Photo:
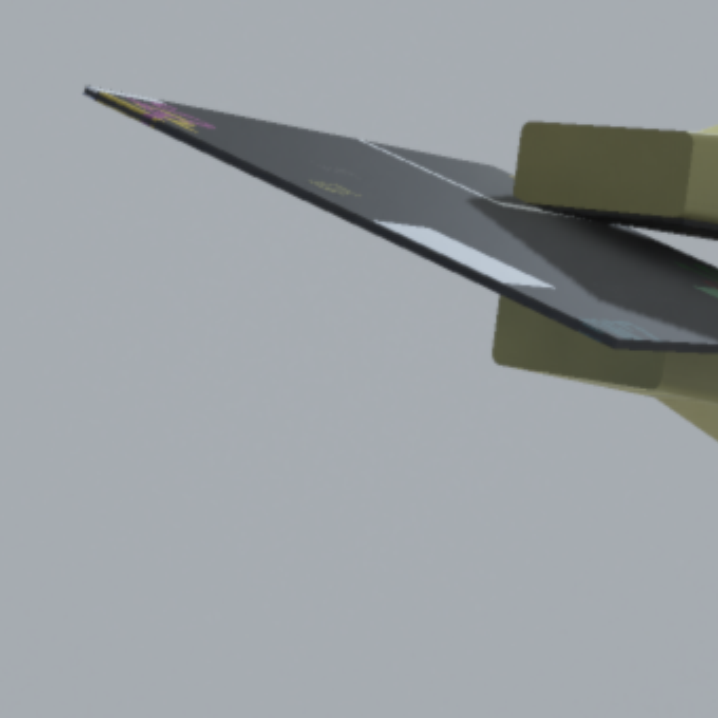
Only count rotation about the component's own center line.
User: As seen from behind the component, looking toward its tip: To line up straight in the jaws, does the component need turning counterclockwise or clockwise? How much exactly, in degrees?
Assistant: 17° clockwise
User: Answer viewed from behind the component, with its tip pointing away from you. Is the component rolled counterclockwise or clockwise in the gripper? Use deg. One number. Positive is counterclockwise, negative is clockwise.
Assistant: 17
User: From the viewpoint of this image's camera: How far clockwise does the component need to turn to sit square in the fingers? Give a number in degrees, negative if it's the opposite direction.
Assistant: -17
